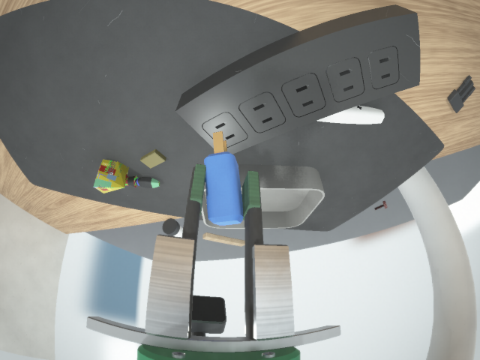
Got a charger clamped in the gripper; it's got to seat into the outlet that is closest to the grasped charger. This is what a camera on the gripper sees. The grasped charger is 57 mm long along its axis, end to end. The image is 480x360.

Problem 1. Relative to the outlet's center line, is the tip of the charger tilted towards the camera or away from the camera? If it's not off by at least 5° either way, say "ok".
towards
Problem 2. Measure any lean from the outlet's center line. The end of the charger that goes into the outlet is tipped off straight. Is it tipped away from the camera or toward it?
toward
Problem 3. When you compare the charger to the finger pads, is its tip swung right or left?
left
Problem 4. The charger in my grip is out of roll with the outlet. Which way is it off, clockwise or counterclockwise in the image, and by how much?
Clockwise, by 22°.
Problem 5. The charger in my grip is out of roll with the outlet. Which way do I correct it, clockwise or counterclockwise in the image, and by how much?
Counterclockwise, by 22°.
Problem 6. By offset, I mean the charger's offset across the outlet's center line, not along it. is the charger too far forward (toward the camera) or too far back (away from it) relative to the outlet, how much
too far forward, 4.6 mm
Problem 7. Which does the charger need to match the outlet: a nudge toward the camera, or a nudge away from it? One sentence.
It needs a nudge away from the camera.
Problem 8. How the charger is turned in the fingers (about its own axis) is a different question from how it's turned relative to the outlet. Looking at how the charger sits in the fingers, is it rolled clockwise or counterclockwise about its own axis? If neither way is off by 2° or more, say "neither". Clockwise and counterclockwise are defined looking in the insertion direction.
counterclockwise
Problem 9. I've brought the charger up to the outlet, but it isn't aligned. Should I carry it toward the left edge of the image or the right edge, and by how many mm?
The right edge, 3.6 mm
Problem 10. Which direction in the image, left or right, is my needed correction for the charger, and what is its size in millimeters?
Right, 3.6 mm
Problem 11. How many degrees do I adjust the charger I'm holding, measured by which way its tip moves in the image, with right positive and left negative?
7°
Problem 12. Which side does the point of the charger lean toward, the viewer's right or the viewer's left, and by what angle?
The viewer's left, 7°
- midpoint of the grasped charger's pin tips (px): [219, 136]
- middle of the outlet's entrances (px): [225, 131]
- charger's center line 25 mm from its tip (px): [222, 171]
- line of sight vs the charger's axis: 59°
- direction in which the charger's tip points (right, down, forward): [-0.11, -0.95, 0.30]
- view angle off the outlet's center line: 41°
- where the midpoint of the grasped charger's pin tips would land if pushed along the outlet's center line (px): [220, 126]
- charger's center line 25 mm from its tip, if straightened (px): [217, 165]
